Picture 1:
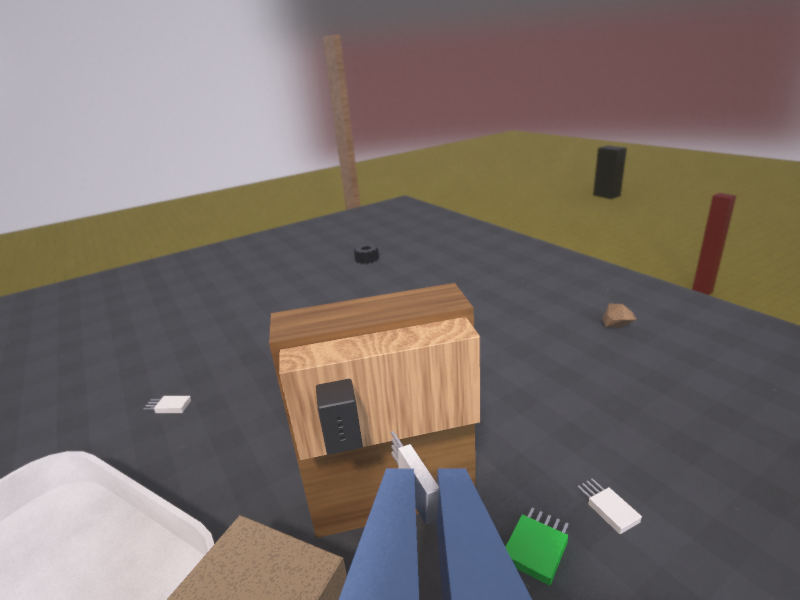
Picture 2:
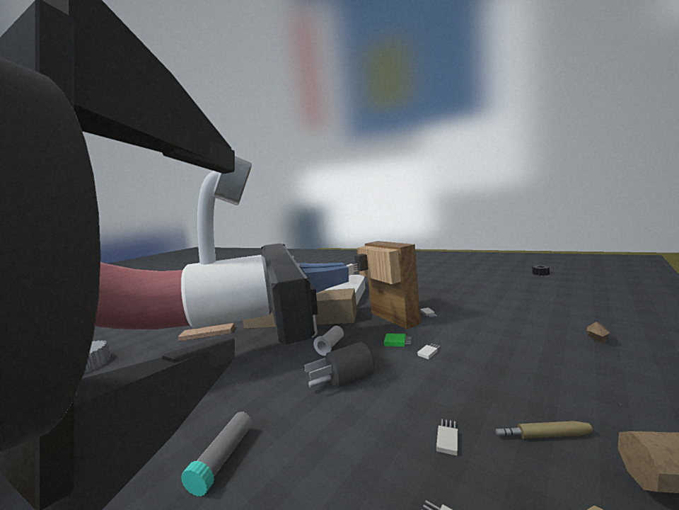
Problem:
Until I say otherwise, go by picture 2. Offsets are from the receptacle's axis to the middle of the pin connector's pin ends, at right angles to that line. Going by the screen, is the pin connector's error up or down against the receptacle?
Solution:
The error is down on the screen.

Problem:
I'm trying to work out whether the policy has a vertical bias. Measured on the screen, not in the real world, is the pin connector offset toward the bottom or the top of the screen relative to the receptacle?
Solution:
Bottom

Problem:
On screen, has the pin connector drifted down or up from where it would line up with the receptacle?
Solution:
Down

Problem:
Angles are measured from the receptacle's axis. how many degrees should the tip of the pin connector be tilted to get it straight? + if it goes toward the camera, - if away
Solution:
+12°

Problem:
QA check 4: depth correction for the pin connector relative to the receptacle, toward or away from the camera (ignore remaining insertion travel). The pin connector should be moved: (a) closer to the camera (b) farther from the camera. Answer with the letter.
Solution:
b

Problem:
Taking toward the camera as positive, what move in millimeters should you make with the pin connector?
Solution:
-13.2 mm

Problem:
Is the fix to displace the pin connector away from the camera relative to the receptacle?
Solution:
Yes

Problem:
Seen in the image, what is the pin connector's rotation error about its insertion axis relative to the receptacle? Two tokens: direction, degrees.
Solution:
clockwise 5

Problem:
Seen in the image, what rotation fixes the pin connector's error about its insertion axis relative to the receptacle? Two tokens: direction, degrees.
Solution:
anticlockwise 5

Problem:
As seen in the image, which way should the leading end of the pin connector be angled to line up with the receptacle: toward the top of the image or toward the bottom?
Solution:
bottom

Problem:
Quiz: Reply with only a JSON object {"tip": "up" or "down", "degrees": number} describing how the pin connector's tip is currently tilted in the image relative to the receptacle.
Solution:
{"tip": "up", "degrees": 5}
